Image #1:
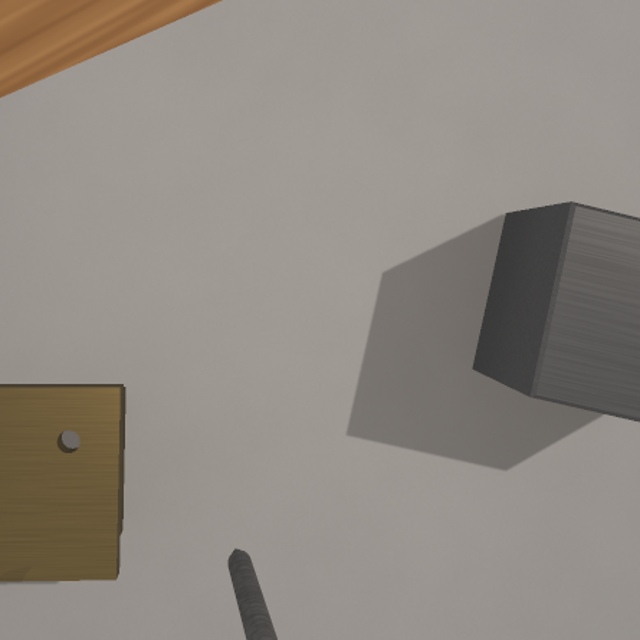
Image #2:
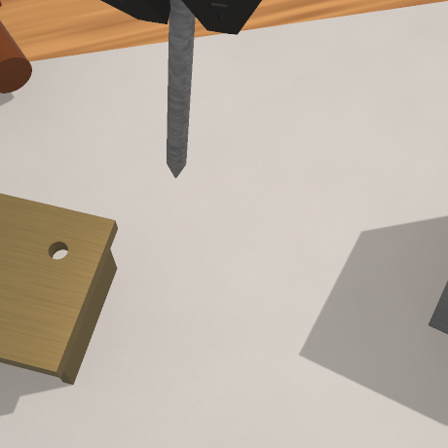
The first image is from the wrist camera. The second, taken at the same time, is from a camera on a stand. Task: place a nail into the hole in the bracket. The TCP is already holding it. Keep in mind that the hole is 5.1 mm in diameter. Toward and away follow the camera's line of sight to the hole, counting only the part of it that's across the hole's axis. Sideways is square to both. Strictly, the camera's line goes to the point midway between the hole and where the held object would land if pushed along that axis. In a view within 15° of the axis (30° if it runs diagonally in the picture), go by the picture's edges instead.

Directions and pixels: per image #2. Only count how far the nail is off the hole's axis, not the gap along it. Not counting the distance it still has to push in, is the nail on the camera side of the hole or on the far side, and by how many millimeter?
On the camera side, 25.5 mm.
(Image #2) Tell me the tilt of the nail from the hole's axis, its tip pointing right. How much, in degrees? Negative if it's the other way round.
-5.3
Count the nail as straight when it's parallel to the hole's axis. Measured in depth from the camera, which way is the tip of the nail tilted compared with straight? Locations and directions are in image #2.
Away from the camera
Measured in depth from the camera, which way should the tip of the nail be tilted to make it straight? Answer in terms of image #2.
Toward the camera
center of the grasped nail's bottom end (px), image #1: (235, 550)
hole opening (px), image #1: (68, 441)
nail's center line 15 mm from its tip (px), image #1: (246, 587)
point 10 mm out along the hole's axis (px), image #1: (58, 452)
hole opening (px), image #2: (58, 250)
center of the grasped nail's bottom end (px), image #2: (175, 176)
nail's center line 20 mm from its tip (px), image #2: (178, 113)
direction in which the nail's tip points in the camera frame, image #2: [-0.12, 0.42, 0.90]
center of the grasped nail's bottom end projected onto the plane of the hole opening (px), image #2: (196, 299)
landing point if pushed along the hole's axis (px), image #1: (238, 460)
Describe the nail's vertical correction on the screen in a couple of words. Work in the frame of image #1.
Move it up
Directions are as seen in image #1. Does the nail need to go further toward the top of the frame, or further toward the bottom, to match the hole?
Further toward the top
